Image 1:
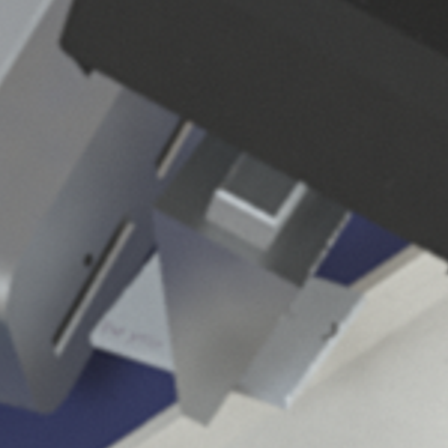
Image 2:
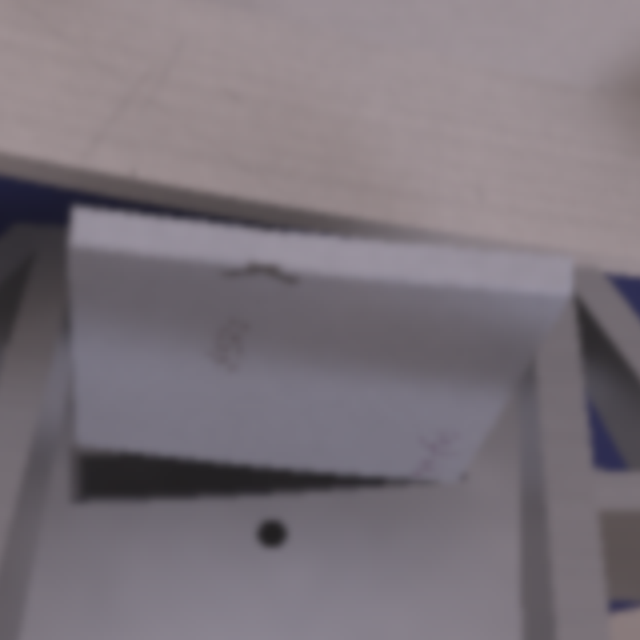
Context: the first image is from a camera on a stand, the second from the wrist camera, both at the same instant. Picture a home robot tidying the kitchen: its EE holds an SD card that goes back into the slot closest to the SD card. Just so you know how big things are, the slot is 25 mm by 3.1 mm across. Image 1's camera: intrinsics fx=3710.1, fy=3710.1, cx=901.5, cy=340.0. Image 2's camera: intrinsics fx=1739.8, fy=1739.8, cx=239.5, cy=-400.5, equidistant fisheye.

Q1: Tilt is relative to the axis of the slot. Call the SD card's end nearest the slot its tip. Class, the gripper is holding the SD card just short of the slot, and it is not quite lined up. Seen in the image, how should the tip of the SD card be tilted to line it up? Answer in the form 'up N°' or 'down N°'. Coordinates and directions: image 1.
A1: down 4°
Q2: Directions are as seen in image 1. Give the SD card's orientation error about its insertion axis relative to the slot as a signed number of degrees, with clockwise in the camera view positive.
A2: 9°
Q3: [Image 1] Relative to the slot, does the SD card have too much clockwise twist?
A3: Yes.
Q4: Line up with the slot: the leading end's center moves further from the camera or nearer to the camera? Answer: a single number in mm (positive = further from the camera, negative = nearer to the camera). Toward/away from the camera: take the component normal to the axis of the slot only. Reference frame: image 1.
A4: 0.8
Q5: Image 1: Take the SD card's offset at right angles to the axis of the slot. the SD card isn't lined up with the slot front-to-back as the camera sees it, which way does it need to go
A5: back, away from the camera
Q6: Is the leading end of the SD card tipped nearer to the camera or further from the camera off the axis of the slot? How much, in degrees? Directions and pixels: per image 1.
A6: 1° further
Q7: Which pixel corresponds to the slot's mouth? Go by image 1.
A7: (93, 280)
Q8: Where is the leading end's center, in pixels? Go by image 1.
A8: (132, 286)
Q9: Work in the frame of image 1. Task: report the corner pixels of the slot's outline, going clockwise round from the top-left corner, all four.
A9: (128, 211), (131, 224), (58, 351), (54, 338)
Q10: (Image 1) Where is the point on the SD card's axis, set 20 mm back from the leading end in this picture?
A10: (253, 326)
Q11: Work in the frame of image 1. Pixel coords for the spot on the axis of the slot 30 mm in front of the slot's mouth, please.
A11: (280, 327)
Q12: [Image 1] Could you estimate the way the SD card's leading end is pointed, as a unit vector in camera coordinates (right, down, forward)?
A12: [-0.93, -0.29, 0.23]
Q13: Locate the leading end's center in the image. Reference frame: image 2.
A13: (269, 452)
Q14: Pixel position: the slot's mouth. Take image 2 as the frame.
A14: (267, 465)
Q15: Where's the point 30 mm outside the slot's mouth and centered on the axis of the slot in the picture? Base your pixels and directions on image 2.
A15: (274, 312)
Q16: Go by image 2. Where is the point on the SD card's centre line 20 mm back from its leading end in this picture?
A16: (299, 342)
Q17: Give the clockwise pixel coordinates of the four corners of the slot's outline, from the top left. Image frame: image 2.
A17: (78, 451), (451, 429), (456, 472), (79, 494)
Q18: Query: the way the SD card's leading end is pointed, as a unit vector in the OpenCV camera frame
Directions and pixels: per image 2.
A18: [-0.07, 0.71, 0.70]
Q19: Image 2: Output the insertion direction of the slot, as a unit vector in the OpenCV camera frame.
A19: [0.00, 0.70, 0.72]
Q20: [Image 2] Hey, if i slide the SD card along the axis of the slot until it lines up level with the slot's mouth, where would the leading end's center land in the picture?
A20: (268, 478)
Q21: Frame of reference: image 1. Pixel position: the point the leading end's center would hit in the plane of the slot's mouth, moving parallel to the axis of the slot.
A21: (92, 276)
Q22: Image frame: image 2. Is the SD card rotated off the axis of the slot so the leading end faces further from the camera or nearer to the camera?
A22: nearer
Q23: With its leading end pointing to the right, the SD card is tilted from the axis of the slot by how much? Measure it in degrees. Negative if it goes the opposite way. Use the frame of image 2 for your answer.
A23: -4
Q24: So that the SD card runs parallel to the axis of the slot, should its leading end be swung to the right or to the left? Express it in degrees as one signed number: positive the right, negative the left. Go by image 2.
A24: 4
